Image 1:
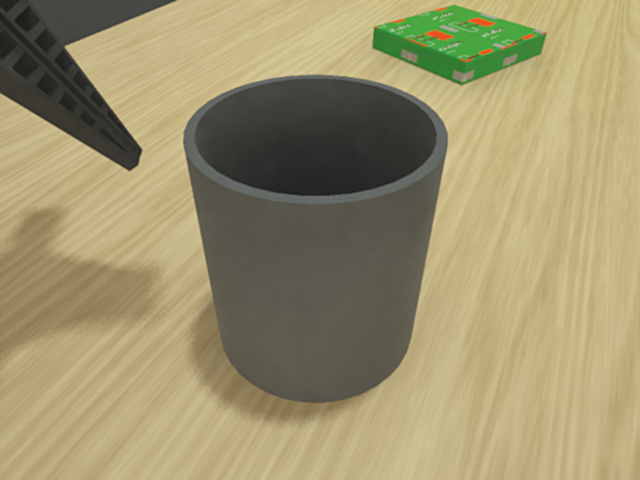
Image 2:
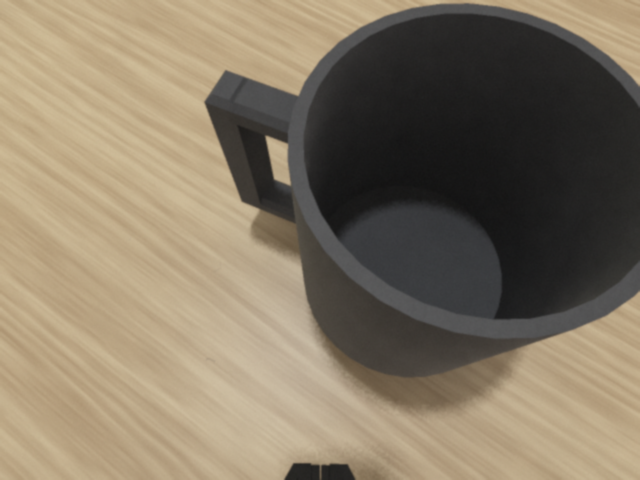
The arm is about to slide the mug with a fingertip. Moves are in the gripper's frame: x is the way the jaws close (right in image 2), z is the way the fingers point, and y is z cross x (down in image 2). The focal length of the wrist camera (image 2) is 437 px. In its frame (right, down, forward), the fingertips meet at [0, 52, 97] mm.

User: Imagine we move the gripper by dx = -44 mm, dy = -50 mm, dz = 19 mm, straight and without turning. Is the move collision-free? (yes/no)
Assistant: yes
